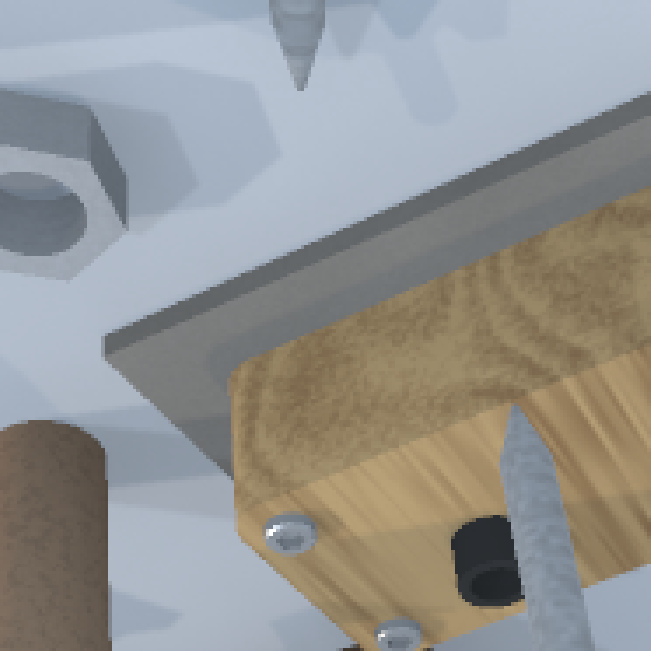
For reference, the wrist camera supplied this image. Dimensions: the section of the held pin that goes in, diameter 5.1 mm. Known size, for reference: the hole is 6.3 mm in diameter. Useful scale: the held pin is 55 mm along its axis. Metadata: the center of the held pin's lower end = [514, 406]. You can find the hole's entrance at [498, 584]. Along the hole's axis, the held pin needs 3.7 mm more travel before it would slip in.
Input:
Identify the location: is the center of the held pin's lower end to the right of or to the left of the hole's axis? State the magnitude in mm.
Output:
4.8 mm right

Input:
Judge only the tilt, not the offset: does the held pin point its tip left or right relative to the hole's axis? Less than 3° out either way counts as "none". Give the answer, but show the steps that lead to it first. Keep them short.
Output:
Tip at [514, 406]
20 mm back along its center line: [546, 560]
If it were straight, that would be at [544, 572]
The difference has a component of 3.9 px right
At about 11.22 px/mm, that's 3.9 / 11.22 = 0.3 mm
Its rear end leans asin(0.3 / 20) = 1° that way, so its tip points left
=> none

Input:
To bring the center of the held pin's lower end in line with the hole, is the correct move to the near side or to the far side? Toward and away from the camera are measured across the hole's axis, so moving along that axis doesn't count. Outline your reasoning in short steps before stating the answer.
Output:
Tip at [514, 406], hole at [498, 584]
Gap along the axis ≈ 3.7 mm
Pushed straight in, it lands at [509, 378]
Its miss has a component of 199.5 px to the near side
Scale that way ≈ 5.9 px/mm
Offset = 199.5 / 5.9 = 33.8 mm
=> Far side

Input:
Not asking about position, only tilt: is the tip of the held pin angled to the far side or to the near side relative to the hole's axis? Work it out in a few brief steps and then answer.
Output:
Tip at [514, 406]
20 mm back along its center line: [546, 560]
If it were straight, that would be at [544, 572]
The difference has a component of 11.1 px to the near side
At about 6.57 px/mm, that's 11.1 / 6.57 = 1.7 mm
Its rear end leans asin(1.7 / 20) = 5° that way, so its tip points to the far side
=> Far side
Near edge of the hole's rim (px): [495, 568]
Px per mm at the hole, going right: 8.7
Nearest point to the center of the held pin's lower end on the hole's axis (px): [502, 610]
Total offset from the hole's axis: 34.1 mm
